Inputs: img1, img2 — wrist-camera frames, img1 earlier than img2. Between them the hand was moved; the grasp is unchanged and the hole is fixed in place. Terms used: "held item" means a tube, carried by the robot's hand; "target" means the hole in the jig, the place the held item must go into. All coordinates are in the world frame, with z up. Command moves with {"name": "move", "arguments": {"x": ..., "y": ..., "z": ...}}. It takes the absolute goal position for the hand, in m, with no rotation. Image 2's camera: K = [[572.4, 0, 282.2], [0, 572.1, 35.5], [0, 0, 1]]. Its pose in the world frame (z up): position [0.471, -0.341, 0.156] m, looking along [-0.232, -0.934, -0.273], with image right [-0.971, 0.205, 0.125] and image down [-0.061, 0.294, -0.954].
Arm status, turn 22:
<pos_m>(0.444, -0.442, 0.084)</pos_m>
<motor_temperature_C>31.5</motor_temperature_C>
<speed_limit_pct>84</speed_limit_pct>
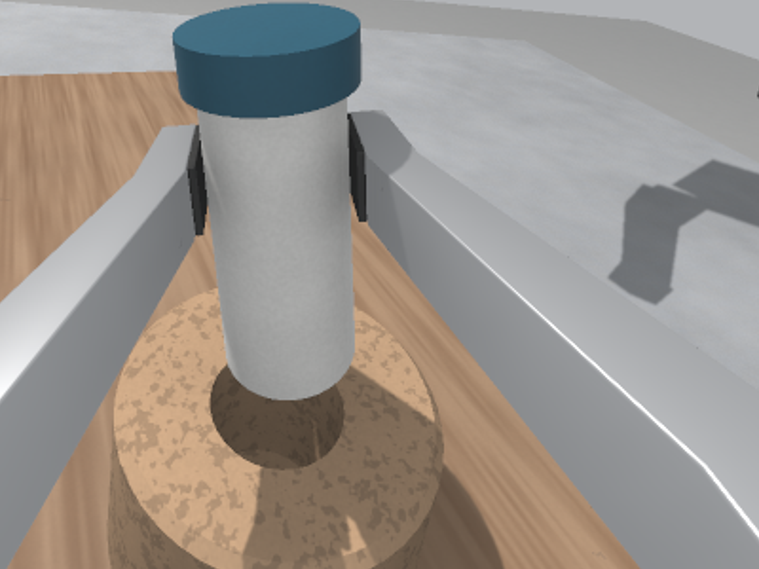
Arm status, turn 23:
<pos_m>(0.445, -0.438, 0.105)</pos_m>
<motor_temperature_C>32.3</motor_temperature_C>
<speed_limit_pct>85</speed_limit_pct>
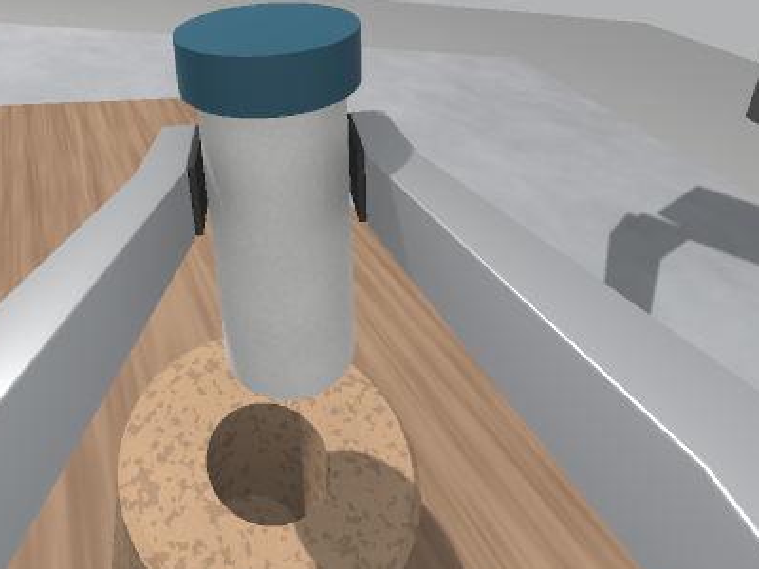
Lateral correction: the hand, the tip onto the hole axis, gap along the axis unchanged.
{"name": "move", "arguments": {"x": 0.446, "y": -0.438, "z": 0.105}}
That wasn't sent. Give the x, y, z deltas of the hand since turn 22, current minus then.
(0.001, 0.004, 0.021)
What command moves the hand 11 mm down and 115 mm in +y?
{"name": "move", "arguments": {"x": 0.445, "y": -0.323, "z": 0.094}}
